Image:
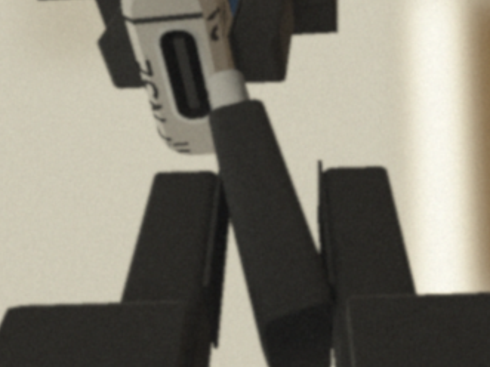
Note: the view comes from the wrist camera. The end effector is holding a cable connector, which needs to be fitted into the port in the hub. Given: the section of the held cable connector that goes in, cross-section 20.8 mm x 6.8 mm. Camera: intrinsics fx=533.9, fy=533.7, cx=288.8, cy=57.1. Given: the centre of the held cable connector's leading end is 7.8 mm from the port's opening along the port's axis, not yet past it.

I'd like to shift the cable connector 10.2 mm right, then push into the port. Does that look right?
No. That move goes the wrong way. Tilt the cable connector's tail end 20.4° left and 4.6° toward the camera, pivoting on its tip. Turn it 2.6° counterclockwise, as seen from its tail end. Shift the cable connector 10.2 mm left. Then push it straight in.

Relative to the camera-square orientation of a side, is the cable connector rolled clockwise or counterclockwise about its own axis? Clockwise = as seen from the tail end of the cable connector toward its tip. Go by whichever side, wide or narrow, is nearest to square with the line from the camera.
Clockwise

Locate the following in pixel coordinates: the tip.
[230, 109]

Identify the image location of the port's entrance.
[186, 76]

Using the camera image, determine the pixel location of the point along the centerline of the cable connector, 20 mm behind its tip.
[254, 192]

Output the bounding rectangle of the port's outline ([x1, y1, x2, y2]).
[159, 29, 210, 119]

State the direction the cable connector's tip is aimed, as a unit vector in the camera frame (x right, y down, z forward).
[-0.29, -0.62, 0.73]

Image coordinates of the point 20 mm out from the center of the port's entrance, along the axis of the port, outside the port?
[163, 137]

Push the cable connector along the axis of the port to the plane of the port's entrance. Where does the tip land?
[234, 88]

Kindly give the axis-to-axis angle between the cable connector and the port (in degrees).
20.9
